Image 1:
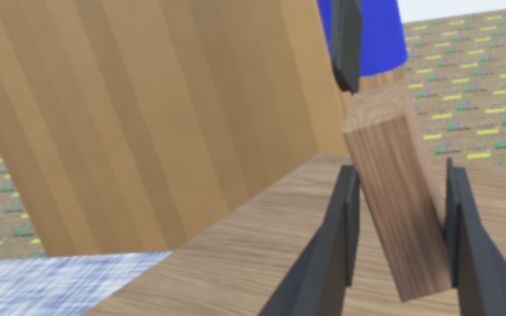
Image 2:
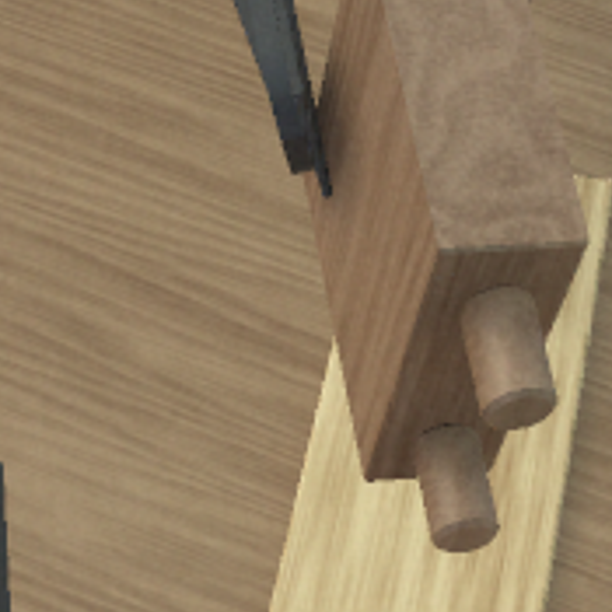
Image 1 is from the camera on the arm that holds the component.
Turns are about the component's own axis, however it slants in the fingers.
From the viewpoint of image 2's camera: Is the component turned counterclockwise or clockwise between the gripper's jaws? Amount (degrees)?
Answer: clockwise, 18°
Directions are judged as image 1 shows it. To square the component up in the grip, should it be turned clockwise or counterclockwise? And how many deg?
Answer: clockwise, 18°
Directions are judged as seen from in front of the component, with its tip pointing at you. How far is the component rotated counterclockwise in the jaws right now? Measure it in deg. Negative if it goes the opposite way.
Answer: -18
